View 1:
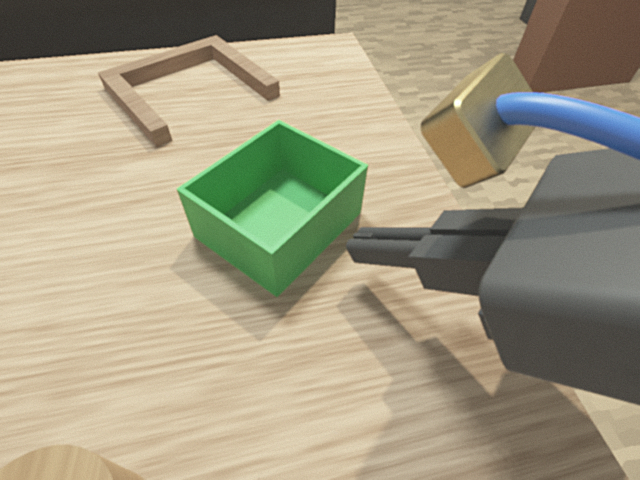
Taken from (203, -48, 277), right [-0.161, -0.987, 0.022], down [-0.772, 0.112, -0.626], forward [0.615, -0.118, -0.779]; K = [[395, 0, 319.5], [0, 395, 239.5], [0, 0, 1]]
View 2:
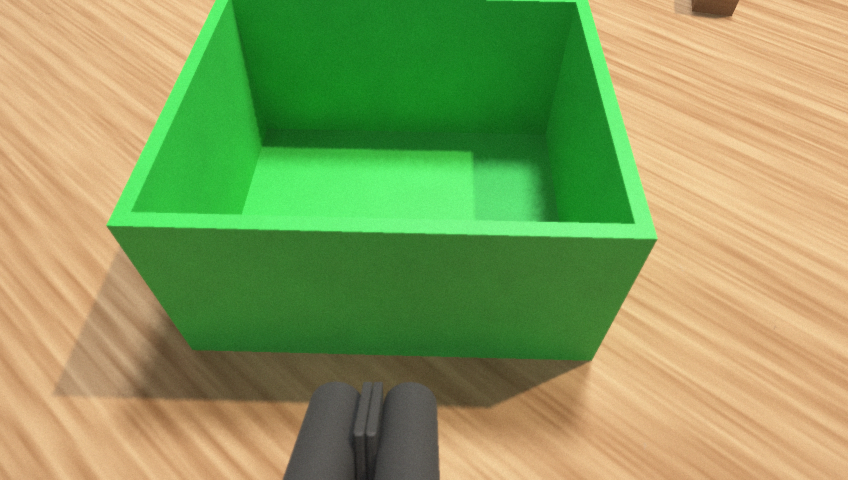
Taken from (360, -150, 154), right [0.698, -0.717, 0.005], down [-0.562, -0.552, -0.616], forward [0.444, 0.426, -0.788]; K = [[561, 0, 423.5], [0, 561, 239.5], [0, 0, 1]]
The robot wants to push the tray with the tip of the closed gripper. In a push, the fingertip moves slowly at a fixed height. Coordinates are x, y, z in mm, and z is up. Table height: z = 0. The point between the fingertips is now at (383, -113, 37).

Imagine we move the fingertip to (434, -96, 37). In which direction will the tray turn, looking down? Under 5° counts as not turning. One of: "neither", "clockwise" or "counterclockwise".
counterclockwise

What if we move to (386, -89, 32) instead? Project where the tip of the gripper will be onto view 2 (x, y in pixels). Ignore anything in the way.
(316, 353)
